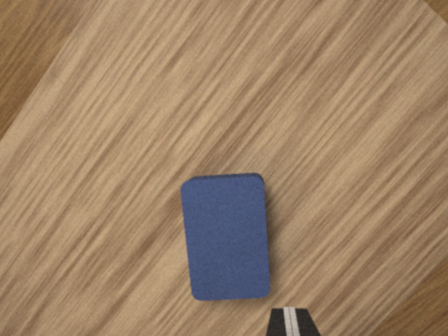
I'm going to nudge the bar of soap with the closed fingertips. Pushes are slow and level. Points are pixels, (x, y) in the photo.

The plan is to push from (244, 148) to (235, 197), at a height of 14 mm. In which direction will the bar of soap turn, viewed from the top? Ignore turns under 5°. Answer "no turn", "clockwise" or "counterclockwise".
no turn
